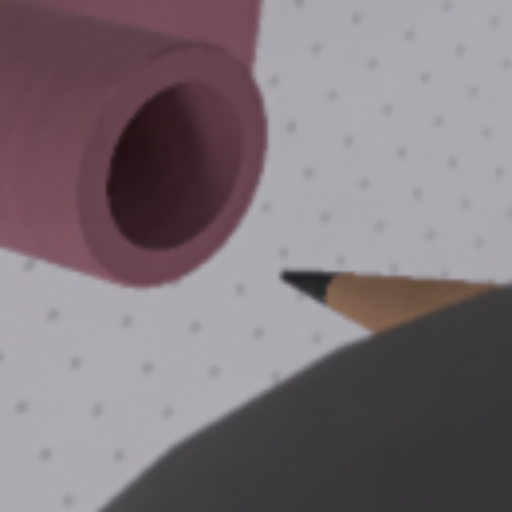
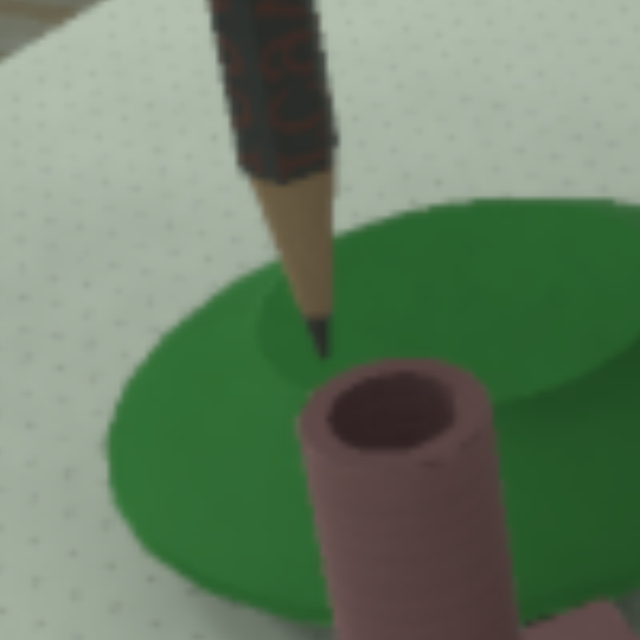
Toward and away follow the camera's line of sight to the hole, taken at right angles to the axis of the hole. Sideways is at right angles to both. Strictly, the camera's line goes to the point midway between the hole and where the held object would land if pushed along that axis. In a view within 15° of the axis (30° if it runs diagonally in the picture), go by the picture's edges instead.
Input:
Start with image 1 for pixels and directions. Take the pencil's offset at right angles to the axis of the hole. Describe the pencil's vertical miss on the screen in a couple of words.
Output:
Too far down

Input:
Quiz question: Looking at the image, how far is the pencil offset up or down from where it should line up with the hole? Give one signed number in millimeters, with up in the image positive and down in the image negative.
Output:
-5 mm

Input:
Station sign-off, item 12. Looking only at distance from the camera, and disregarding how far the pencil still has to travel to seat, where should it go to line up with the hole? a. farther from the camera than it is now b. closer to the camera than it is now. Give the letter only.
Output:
b
